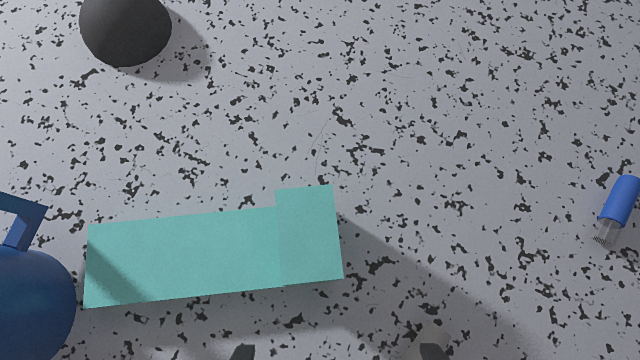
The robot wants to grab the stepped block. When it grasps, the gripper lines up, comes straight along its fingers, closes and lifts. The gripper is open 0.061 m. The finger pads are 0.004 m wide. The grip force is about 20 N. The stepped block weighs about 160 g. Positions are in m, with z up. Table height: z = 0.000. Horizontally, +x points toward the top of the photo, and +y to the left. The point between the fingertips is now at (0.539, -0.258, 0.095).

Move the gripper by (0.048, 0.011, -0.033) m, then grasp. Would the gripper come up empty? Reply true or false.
true

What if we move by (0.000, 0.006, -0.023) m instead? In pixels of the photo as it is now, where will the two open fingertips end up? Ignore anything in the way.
(249, 340) and (392, 339)

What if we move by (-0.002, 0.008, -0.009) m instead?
(236, 351) and (392, 350)

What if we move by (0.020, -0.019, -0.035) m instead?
(308, 290) and (436, 289)
